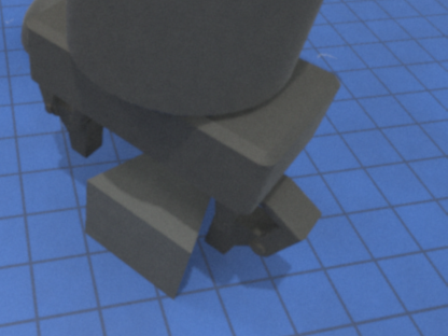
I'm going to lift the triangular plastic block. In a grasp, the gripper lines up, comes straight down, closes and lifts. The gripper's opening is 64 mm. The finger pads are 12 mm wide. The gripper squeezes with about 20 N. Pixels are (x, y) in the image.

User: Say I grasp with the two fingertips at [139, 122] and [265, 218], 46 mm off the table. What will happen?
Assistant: The fingers miss it, and close on air.
